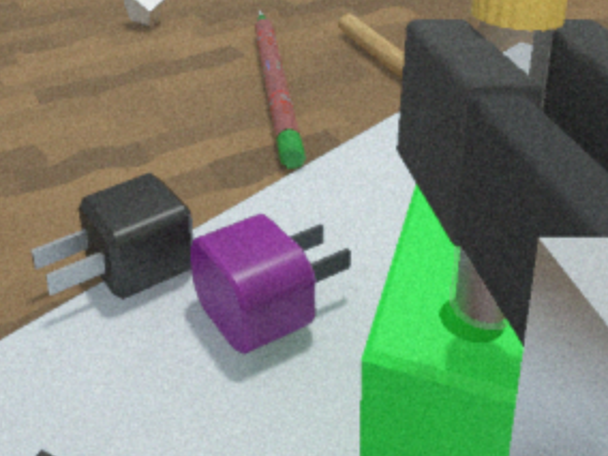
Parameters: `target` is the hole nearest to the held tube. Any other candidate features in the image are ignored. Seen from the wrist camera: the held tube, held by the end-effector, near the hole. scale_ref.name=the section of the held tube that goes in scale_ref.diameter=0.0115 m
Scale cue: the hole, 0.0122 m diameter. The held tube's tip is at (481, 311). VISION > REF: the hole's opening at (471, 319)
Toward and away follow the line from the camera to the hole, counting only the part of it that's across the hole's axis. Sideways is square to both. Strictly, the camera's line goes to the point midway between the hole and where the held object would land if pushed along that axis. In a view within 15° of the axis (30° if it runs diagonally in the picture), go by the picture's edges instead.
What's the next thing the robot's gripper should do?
Tilt the held tube's top 6 degrees towards the camera, pivoting on its lower end. Move the held tube 1.7 mm left and 6.8 mm away from the camera. Then slide it straight in.
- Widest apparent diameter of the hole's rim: 68 px
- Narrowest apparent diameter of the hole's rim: 43 px
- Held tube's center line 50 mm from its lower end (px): (511, 58)
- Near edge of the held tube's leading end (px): (480, 328)
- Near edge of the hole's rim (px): (469, 341)
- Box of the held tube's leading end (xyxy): [452, 293, 511, 329]
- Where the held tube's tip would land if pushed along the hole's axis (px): (479, 346)
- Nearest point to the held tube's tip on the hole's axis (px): (474, 284)
